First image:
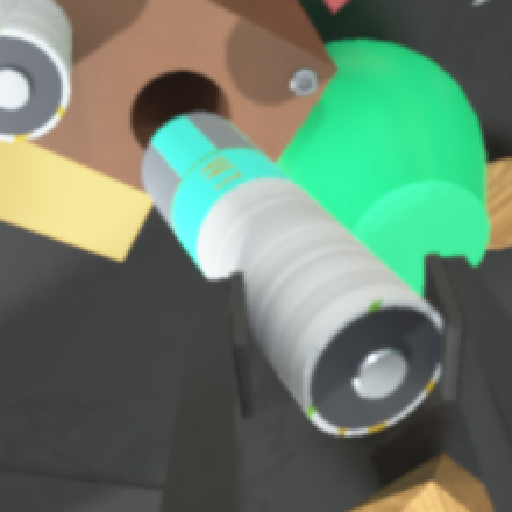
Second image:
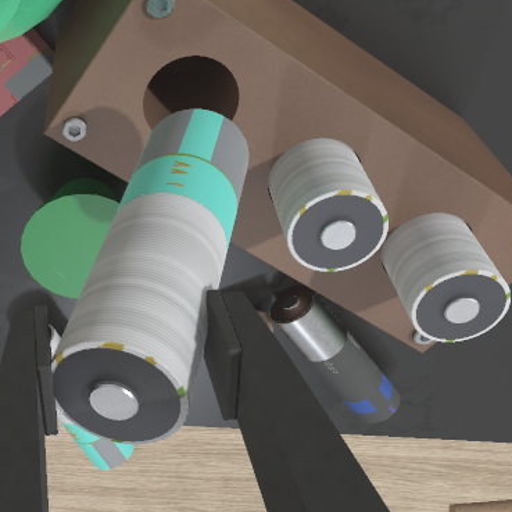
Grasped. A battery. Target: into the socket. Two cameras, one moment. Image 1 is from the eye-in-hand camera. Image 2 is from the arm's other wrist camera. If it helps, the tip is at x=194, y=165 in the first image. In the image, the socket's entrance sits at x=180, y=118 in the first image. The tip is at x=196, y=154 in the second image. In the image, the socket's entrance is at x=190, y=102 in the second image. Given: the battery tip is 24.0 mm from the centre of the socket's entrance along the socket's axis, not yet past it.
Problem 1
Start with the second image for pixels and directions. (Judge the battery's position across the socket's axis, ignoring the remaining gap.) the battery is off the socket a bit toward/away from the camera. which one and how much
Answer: away, 1 mm
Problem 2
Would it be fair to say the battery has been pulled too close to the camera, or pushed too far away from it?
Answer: pushed
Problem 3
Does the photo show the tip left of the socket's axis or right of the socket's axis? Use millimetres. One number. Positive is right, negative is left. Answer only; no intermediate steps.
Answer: -1
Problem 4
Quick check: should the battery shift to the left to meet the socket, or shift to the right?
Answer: It should shift to the right.
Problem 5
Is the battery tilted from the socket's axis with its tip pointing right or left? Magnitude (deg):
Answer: right, 15 degrees
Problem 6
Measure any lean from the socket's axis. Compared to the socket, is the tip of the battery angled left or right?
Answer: Right.
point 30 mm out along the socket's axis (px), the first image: x=194, y=186
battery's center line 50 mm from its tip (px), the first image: x=308, y=293
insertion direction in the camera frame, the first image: [-0.11, -0.57, 0.82]
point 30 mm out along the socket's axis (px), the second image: x=203, y=163
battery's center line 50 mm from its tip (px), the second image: x=144, y=309
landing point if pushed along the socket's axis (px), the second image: x=187, y=107
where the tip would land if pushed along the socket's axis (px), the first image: x=183, y=112
